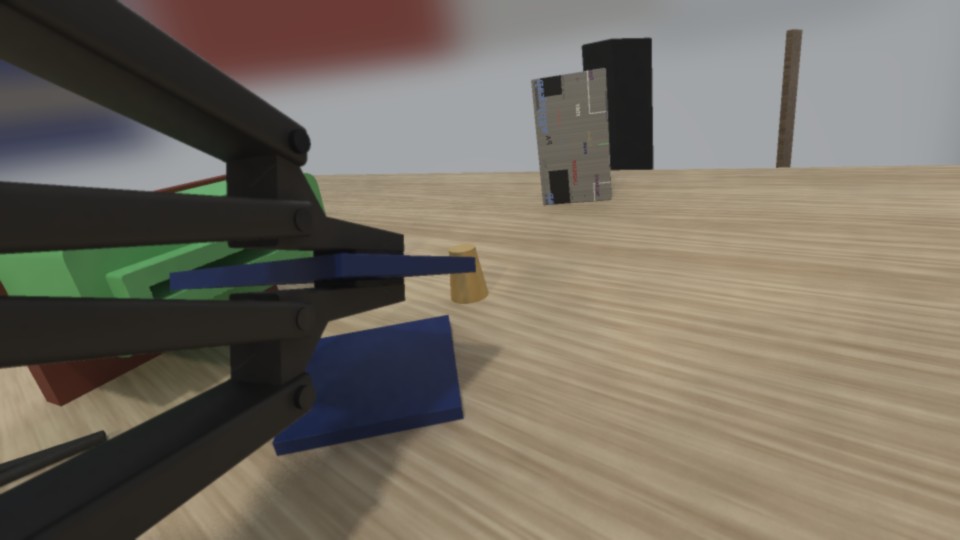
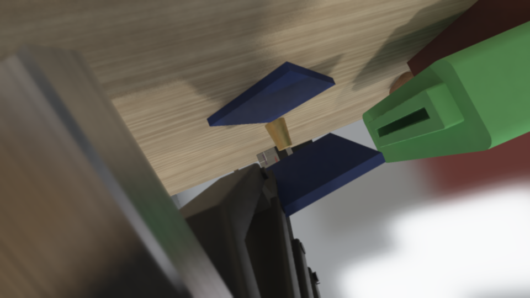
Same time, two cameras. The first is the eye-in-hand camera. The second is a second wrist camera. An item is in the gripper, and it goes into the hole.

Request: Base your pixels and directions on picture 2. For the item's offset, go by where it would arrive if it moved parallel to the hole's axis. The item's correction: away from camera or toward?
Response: Away from the camera.
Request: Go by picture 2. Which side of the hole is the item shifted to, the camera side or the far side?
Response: The camera side, 11.3 mm.
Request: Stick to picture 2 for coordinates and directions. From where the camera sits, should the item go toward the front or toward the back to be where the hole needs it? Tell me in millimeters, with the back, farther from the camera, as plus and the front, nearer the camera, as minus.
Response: +11.3 mm
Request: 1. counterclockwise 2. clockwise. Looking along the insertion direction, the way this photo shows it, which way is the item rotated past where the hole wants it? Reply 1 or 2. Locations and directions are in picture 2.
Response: 2
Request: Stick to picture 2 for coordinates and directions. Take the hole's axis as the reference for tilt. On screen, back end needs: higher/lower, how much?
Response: Higher, 6°
